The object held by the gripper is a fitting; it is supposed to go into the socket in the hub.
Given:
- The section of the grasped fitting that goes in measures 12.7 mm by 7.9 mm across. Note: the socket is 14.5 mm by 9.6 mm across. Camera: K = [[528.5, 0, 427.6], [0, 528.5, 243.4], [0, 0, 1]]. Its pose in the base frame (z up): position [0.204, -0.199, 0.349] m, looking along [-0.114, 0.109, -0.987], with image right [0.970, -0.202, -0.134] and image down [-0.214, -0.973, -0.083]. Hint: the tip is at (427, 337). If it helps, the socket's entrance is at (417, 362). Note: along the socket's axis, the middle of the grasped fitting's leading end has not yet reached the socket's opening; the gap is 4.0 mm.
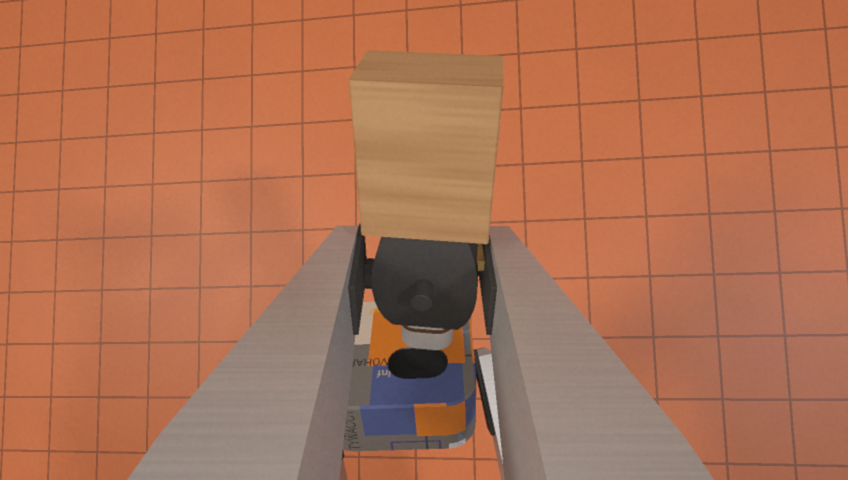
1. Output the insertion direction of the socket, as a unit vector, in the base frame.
[-0.20, -0.72, -0.66]

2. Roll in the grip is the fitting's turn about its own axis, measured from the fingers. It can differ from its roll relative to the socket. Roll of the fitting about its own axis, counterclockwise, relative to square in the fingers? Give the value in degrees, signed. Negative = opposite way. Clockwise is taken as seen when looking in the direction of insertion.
-6

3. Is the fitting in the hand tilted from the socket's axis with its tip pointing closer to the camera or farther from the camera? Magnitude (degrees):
0°

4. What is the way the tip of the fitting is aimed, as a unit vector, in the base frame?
[-0.25, -0.71, -0.66]

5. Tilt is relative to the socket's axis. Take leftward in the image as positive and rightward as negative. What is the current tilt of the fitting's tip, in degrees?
3°

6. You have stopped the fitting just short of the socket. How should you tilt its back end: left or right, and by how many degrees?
Left, 3°

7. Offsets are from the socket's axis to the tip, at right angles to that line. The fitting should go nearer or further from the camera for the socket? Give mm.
Nearer, 4 mm.

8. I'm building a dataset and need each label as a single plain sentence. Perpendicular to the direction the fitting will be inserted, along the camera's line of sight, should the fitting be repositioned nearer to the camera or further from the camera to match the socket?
It should be repositioned nearer to the camera.

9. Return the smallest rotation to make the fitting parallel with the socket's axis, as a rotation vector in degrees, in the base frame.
[0, -2, 2]

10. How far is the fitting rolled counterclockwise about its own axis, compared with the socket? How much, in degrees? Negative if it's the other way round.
-6
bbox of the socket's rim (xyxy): [388, 347, 446, 378]
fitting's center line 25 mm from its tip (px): (427, 258)
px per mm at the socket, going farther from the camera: 3.2
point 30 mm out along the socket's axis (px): (409, 267)
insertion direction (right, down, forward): [0.04, 0.80, 0.60]
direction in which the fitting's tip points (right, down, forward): [-0.01, 0.80, 0.60]
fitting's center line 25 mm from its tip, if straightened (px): (421, 258)
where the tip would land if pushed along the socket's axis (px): (427, 348)
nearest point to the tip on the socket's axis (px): (416, 351)
